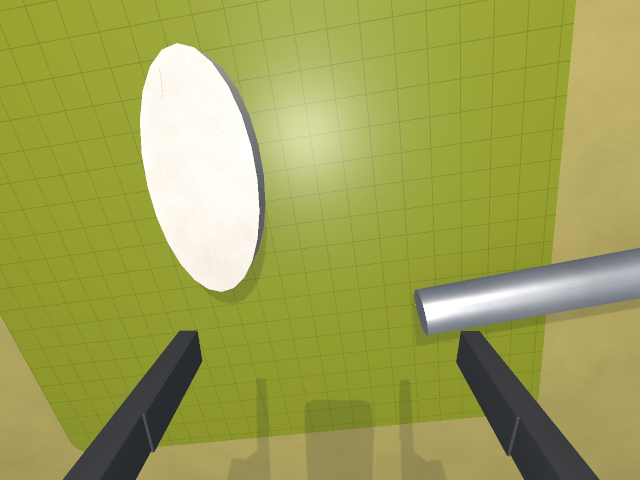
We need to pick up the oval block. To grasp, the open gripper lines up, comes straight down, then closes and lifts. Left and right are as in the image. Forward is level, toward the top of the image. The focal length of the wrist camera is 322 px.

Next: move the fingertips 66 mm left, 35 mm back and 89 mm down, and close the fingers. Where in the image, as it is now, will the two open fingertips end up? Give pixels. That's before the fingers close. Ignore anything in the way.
(154, 299) and (286, 299)

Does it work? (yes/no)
no
